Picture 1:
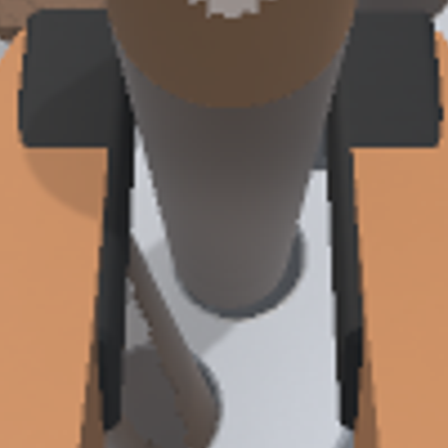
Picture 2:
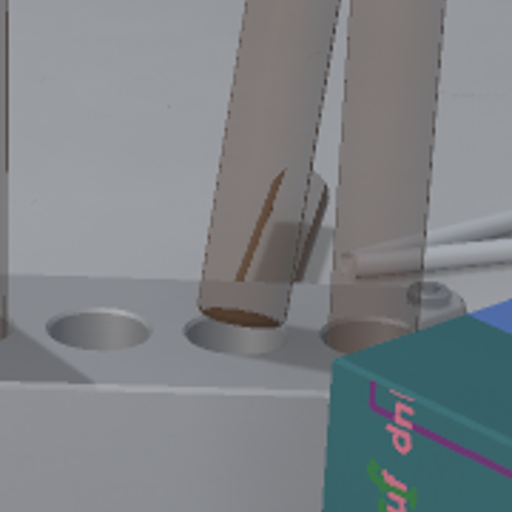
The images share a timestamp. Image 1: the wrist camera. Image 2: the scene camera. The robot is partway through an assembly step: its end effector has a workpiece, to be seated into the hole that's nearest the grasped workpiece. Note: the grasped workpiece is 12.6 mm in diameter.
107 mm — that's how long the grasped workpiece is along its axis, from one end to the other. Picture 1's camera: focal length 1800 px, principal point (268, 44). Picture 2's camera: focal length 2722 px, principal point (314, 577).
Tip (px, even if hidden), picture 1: (230, 250)
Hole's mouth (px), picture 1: (239, 256)
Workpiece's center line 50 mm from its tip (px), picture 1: (230, 173)
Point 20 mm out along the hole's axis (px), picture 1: (217, 192)
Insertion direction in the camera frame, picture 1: [0.09, 0.42, 0.90]
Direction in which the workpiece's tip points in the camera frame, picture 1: [-0.02, 0.24, 0.97]
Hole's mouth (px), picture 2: (236, 332)
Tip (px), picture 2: (240, 318)
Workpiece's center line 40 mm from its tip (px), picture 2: (288, 29)
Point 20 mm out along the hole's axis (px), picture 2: (243, 197)
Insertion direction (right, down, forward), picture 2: [-0.06, 0.88, 0.48]
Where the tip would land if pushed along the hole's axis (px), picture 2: (240, 334)
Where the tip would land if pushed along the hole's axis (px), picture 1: (232, 257)

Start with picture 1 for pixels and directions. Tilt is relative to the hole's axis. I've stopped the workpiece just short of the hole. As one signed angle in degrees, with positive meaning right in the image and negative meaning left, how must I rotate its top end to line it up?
-2°

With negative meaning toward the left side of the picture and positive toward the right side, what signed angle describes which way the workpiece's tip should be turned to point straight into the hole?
+2°

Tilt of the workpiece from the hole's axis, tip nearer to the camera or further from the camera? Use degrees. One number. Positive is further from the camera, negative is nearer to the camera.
+13

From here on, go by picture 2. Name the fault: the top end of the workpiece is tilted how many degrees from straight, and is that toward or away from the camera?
12 degrees away from the camera
